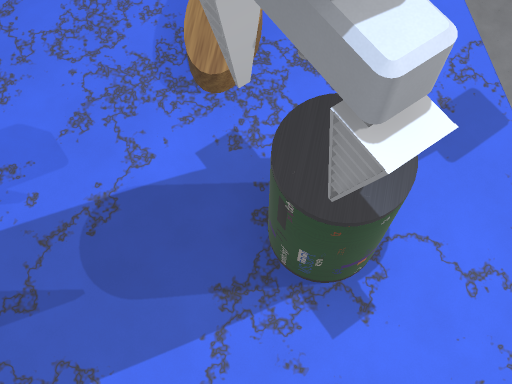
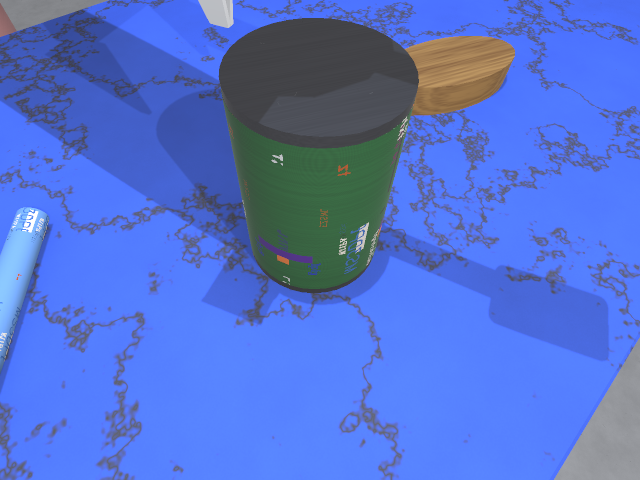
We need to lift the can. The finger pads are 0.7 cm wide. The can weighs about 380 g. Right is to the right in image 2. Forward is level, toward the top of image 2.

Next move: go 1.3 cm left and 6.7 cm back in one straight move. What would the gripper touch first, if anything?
Nothing
